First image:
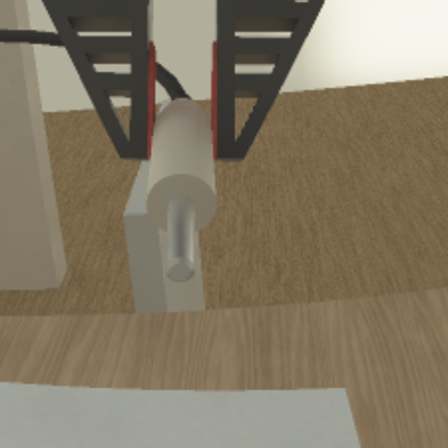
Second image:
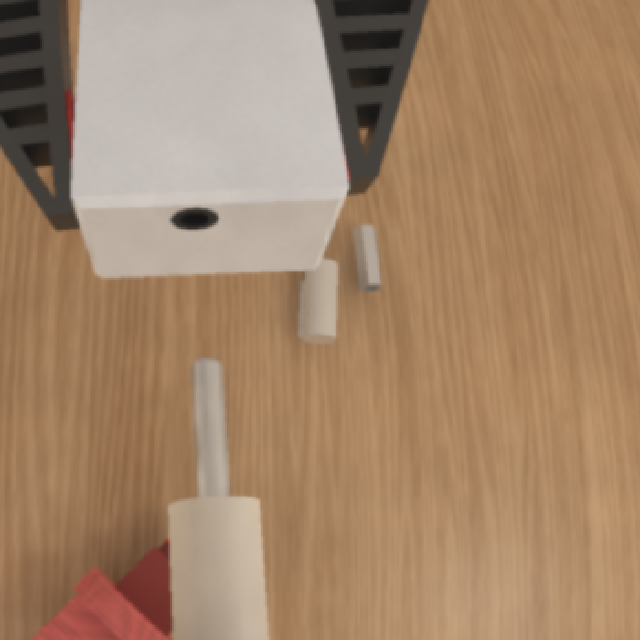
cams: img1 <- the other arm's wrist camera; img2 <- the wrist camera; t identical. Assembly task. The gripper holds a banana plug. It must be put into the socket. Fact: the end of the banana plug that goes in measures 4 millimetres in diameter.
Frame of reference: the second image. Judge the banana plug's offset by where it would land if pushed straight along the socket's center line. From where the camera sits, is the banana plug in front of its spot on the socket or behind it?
in front

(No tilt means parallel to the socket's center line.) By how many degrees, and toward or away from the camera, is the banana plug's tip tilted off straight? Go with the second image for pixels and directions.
5 degrees, away from the camera.
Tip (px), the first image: [179, 272]
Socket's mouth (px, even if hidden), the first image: [179, 424]
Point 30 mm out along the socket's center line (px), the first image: [183, 288]
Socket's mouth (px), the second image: [194, 219]
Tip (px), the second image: [206, 362]
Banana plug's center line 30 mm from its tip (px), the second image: [219, 605]
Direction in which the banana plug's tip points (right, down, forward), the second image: [-0.04, -0.87, 0.49]
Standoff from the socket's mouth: 23.4 mm
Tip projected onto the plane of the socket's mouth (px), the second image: [197, 197]
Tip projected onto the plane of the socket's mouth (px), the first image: [176, 378]

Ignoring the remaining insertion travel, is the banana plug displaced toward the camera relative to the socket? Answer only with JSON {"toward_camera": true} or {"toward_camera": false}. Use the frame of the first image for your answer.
{"toward_camera": true}

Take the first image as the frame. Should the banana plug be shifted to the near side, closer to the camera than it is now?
No

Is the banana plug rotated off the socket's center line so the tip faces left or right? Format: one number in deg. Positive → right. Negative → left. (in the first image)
0
